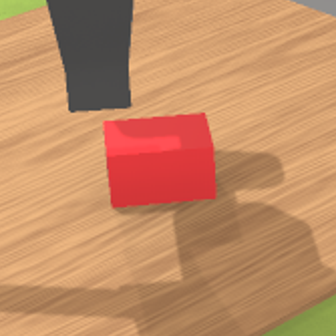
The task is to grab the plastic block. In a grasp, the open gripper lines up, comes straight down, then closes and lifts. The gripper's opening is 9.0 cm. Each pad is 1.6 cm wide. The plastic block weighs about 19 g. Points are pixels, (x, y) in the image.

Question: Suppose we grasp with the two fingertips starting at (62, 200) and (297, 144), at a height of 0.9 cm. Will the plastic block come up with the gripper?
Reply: Yes
